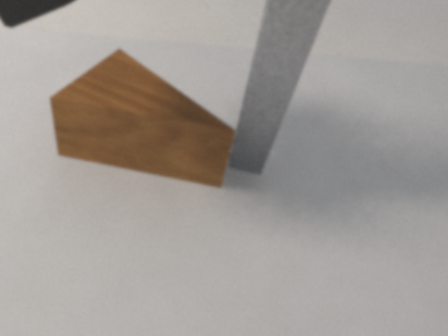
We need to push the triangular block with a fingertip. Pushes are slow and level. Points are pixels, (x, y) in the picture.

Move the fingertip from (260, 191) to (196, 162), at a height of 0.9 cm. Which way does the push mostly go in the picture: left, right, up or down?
left

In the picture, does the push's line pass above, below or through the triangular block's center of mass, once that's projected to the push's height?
Through it

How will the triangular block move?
It slides along with almost no turn.
